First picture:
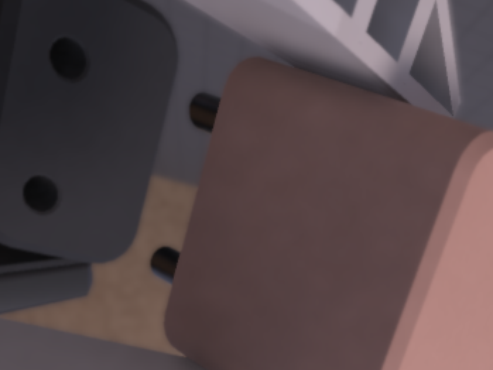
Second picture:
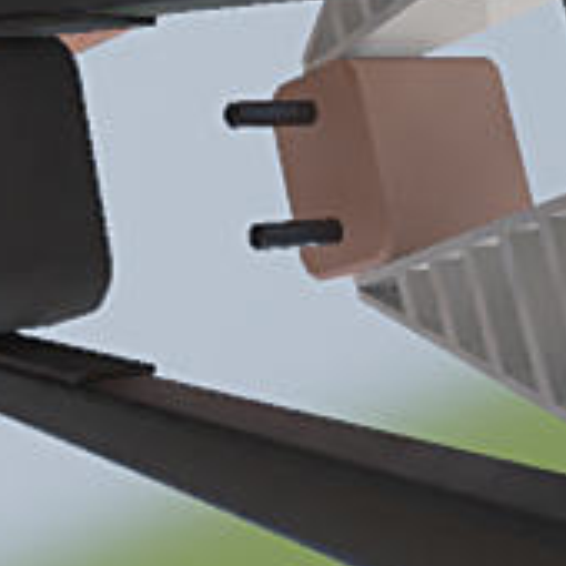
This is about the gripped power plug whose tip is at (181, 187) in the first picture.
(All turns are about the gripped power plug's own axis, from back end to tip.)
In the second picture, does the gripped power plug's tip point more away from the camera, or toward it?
toward

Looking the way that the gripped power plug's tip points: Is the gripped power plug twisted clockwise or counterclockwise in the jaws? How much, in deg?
counterclockwise, 2°
